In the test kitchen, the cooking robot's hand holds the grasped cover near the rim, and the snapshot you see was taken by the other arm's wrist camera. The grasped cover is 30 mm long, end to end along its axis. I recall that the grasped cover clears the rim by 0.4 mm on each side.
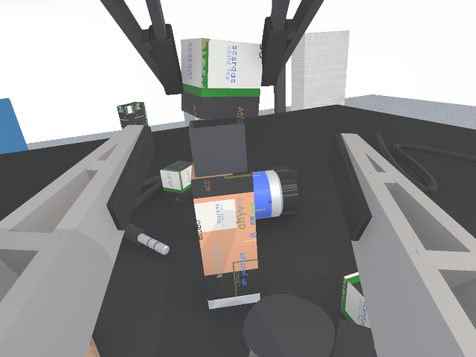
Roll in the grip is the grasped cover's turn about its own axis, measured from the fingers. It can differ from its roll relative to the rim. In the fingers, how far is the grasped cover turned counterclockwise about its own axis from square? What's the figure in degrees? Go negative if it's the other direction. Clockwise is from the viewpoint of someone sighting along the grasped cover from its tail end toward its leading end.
24
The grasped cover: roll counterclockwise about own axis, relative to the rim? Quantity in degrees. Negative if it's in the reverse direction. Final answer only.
24
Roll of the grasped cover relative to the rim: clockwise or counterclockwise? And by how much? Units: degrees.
24 deg counterclockwise
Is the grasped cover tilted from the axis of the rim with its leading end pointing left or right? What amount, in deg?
8 deg left
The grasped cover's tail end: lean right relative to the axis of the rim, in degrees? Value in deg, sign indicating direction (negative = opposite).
8
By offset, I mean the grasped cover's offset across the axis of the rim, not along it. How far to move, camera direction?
5 mm toward the camera.
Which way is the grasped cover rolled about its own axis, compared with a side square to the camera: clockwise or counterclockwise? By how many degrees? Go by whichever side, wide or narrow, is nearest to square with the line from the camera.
28 deg counterclockwise
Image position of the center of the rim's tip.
[215, 122]
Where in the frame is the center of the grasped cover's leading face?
[219, 114]
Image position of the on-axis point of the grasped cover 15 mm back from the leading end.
[220, 79]
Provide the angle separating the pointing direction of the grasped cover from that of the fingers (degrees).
46
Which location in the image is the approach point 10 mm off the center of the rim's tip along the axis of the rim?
[213, 98]
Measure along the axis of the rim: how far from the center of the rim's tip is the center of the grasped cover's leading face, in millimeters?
2 mm
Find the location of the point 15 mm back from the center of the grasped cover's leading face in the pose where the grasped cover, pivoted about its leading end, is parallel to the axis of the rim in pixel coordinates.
[216, 79]
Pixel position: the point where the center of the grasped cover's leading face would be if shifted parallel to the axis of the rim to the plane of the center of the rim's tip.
[219, 119]
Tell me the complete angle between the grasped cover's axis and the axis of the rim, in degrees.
8
